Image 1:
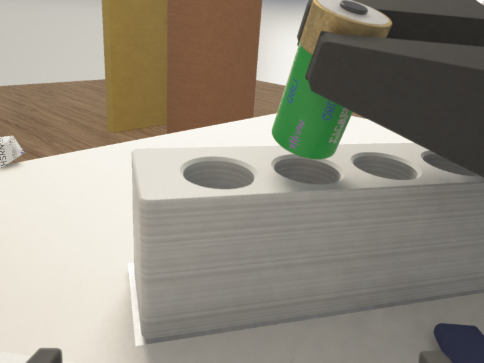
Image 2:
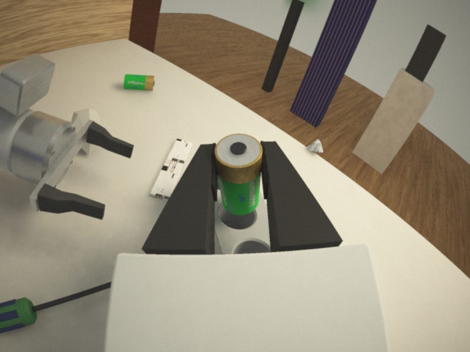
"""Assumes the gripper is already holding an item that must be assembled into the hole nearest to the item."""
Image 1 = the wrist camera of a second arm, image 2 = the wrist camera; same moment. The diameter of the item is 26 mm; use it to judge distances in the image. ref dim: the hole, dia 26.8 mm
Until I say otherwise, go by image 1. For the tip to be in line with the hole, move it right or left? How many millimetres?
right, 3.3 mm

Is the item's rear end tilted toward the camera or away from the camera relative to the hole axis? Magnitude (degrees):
toward, 11°

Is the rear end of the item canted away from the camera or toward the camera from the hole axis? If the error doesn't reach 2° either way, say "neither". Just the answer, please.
toward

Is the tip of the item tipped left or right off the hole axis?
left
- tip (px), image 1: (303, 139)
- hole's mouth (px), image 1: (307, 168)
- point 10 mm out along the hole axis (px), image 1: (311, 144)
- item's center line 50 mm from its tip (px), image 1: (353, 9)
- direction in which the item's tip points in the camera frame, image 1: [-0.23, 0.76, 0.60]
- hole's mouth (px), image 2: (237, 213)
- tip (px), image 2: (240, 199)
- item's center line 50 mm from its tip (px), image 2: (238, 149)
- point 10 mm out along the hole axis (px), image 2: (239, 204)
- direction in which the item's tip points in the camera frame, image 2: [0.04, 0.61, 0.79]
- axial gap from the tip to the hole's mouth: 11.7 mm
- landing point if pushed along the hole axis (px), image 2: (237, 209)
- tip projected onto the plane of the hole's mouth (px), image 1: (299, 167)
